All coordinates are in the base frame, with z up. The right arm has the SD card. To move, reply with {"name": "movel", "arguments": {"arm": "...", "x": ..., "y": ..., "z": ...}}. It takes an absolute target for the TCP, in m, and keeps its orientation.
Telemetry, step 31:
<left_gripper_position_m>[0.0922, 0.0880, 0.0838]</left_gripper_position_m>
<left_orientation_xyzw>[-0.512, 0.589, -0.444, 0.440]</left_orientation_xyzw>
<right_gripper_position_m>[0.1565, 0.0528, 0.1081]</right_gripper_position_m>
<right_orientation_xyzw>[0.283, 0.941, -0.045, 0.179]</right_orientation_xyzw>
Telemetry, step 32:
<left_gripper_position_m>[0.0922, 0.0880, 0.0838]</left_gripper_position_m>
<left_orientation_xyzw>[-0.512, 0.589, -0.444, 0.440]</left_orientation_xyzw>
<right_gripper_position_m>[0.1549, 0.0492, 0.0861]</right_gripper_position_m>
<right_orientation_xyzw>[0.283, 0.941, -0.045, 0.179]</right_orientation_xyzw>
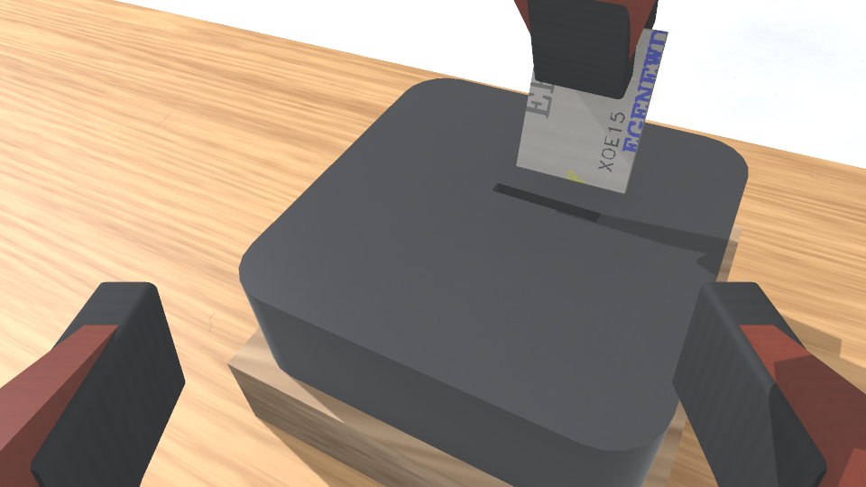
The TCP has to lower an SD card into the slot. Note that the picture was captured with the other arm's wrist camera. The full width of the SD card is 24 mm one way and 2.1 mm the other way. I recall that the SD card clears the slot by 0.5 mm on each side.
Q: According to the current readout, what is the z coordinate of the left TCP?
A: 0.0838
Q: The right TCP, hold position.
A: {"name": "movel", "arguments": {"arm": "right", "x": 0.1549, "y": 0.0492, "z": 0.0861}}
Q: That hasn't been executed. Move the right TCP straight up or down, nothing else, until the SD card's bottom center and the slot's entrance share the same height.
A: {"name": "movel", "arguments": {"arm": "right", "x": 0.1549, "y": 0.0492, "z": 0.0783}}
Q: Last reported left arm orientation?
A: [-0.512, 0.589, -0.444, 0.440]
